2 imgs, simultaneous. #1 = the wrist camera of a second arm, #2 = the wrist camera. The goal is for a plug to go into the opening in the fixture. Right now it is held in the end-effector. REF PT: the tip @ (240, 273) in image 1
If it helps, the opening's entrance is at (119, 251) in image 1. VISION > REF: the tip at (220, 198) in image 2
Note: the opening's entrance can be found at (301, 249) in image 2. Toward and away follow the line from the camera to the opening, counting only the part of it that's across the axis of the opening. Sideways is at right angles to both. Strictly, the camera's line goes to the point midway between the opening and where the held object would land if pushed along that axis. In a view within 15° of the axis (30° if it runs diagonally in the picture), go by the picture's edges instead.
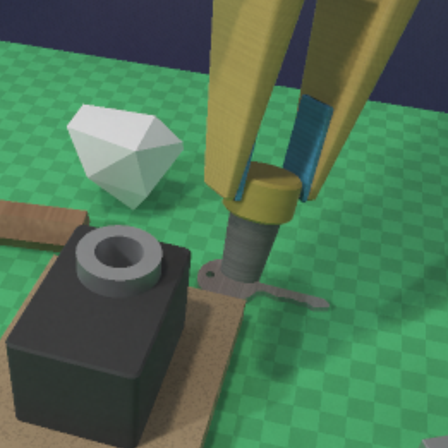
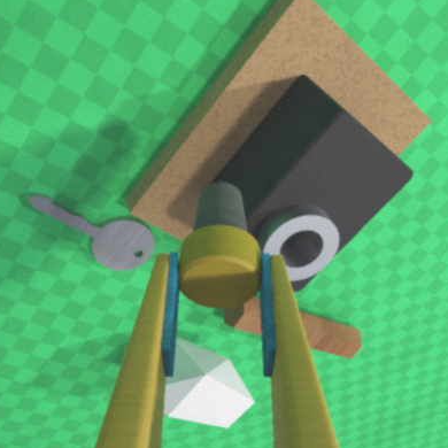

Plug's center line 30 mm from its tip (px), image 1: (263, 186)
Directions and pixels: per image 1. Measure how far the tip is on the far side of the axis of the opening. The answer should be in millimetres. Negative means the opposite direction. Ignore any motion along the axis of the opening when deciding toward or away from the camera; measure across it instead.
-11.0
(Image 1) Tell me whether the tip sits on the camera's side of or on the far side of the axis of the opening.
Camera's side
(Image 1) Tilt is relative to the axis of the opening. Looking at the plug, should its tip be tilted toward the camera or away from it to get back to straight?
away
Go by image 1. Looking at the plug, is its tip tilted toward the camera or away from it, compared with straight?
toward
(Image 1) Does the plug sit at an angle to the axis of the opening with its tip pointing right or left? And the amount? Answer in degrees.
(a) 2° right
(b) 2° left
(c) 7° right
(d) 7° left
d
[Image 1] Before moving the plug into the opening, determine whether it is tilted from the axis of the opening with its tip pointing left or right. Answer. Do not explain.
Left
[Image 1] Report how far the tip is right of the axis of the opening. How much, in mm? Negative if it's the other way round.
40.6
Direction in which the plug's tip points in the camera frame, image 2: [-0.01, -0.75, 0.67]
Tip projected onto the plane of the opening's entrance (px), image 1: (238, 283)
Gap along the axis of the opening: 4.2 mm
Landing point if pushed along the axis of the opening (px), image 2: (217, 191)
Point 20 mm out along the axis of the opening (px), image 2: (322, 284)
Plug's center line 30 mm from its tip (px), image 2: (219, 273)
